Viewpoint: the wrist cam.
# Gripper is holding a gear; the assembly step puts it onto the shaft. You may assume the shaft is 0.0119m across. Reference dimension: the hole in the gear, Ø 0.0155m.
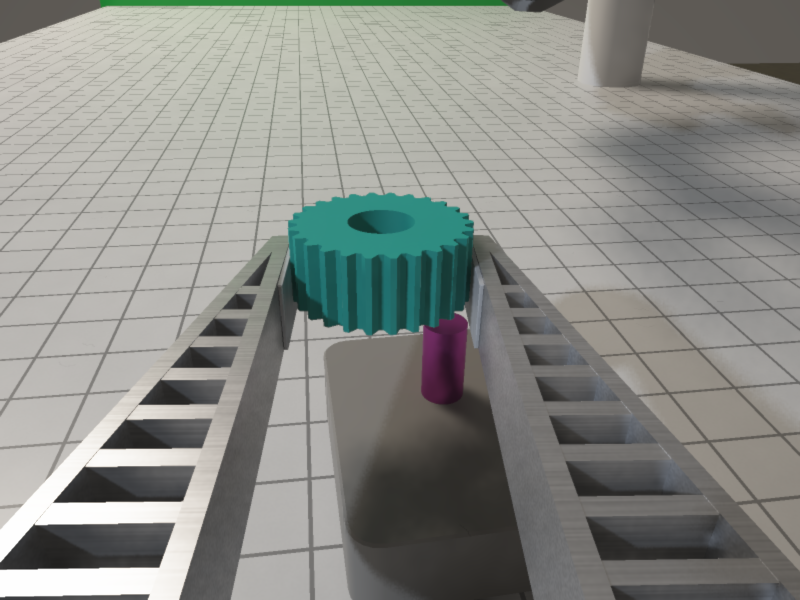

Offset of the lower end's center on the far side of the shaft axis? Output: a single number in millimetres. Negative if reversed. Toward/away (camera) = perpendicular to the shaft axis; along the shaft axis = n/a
-11
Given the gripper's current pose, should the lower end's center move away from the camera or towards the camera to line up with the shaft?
away
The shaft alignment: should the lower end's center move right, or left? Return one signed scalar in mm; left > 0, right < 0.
-16
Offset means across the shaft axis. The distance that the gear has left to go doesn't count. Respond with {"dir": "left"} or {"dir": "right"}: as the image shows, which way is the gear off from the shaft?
{"dir": "left"}
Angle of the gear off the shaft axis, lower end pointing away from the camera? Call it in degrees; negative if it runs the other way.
-2
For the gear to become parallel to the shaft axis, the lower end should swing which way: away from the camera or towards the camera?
away
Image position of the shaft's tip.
(445, 322)
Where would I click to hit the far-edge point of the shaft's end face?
(445, 311)
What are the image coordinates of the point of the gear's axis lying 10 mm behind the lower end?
(381, 252)
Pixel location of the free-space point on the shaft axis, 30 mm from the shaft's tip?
(451, 217)
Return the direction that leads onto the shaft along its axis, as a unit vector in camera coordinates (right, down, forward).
[-0.01, 0.87, 0.49]
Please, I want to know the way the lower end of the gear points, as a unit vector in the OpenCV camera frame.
[-0.01, 0.89, 0.46]
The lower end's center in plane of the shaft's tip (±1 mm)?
no
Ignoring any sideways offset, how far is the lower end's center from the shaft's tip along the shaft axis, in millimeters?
15 mm
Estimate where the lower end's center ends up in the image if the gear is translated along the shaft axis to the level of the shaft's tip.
(381, 344)
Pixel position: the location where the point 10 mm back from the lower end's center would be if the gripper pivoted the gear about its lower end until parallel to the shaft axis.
(381, 253)
